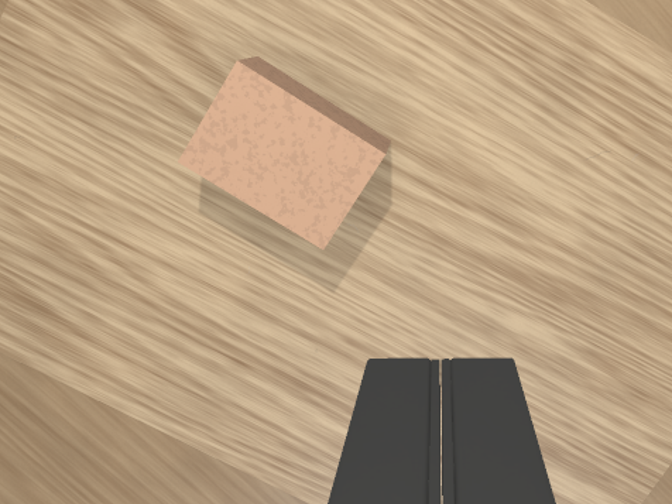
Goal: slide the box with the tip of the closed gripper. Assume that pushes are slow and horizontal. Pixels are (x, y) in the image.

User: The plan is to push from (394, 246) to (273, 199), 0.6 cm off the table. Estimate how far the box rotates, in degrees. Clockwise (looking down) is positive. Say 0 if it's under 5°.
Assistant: 43

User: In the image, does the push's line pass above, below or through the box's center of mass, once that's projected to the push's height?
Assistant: Below it

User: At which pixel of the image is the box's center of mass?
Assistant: (289, 150)
